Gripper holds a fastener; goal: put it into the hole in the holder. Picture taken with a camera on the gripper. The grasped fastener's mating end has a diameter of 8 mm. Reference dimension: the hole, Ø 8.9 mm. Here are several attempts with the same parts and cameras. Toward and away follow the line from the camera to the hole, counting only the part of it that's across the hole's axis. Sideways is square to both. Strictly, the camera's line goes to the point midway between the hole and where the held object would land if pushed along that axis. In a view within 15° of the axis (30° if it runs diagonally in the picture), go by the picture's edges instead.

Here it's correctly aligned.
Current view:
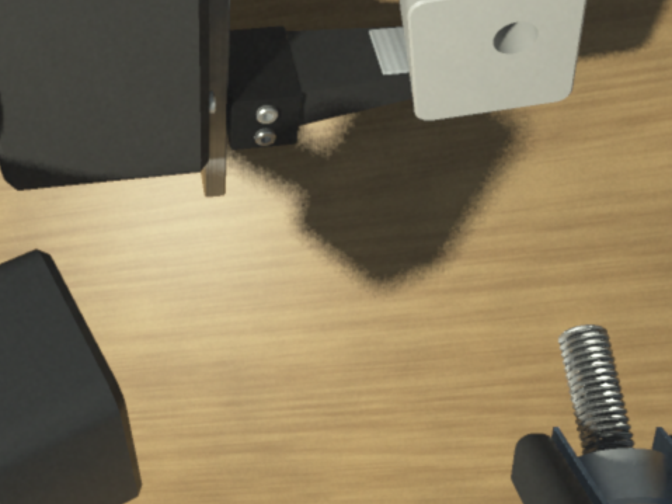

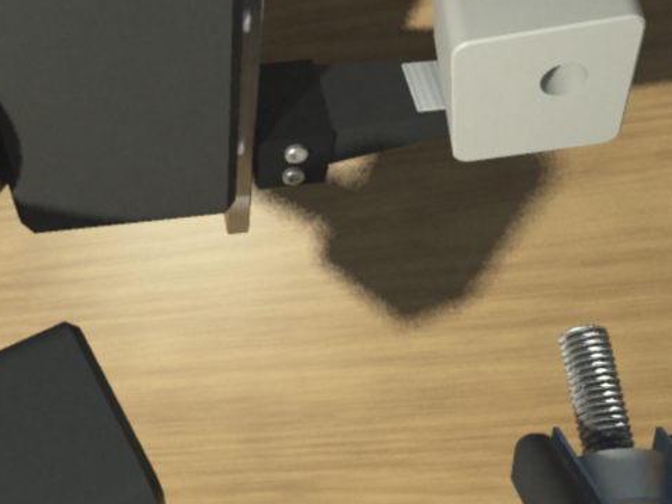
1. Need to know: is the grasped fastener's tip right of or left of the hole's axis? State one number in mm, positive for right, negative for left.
-6.9

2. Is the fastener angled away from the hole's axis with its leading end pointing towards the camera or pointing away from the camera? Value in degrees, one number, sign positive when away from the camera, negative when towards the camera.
0

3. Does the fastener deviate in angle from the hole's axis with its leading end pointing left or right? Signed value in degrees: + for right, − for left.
0

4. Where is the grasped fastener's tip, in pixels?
(582, 334)

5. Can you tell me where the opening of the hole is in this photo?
(563, 79)

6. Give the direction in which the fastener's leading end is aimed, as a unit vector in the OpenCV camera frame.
[0.00, -0.86, 0.50]

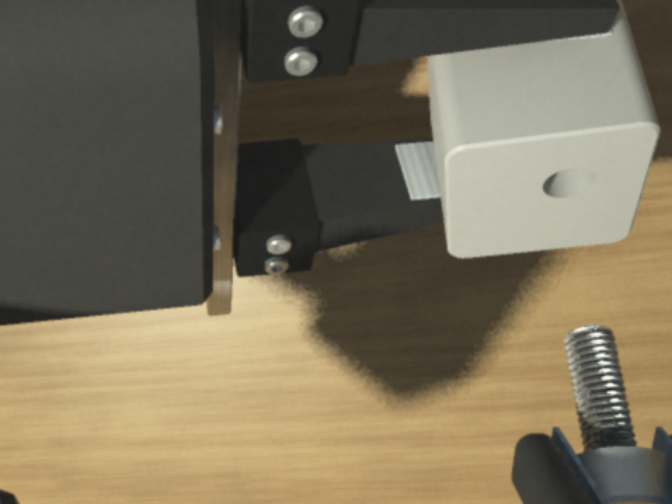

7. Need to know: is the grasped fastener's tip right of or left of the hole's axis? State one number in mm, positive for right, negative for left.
-2.2

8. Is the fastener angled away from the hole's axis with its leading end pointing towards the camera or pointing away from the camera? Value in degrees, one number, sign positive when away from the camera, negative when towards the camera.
2

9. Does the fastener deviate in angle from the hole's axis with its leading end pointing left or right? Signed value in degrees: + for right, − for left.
1

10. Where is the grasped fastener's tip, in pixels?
(588, 335)

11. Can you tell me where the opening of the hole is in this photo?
(569, 183)

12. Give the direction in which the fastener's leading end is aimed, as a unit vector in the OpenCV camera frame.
[0.04, -0.85, 0.52]
